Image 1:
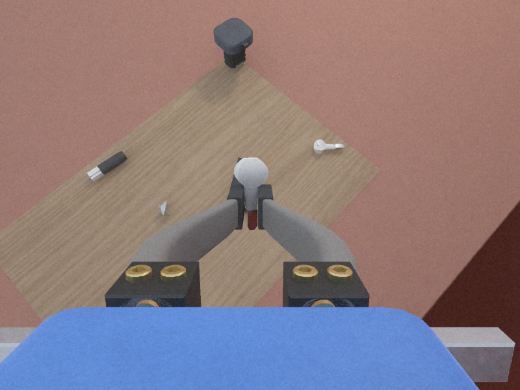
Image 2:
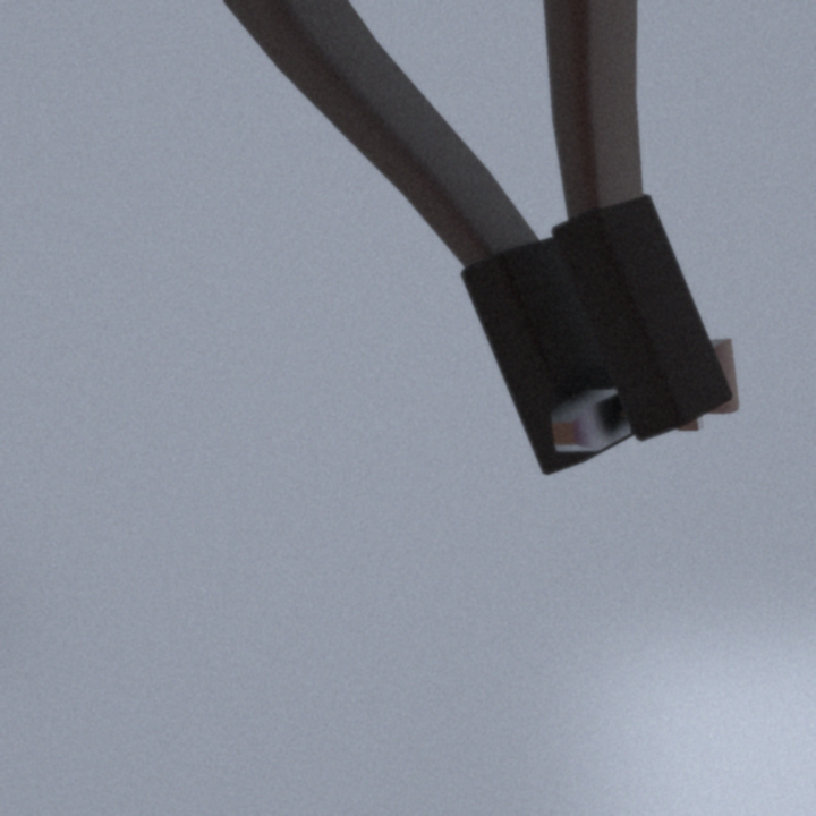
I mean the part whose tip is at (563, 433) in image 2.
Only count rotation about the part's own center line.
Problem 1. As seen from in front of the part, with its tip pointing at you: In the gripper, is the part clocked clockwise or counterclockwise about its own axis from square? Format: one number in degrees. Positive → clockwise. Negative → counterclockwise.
+17

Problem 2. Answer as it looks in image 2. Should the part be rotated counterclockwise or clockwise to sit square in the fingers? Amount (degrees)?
counterclockwise, 17°

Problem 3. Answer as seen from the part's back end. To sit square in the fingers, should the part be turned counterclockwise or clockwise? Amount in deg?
clockwise, 17°
